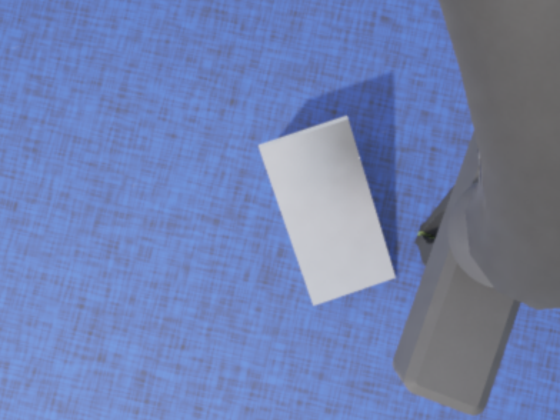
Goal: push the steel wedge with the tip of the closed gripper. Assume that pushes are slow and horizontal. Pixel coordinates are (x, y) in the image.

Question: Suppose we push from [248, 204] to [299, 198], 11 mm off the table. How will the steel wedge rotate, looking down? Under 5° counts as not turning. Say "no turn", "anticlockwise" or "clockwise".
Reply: no turn
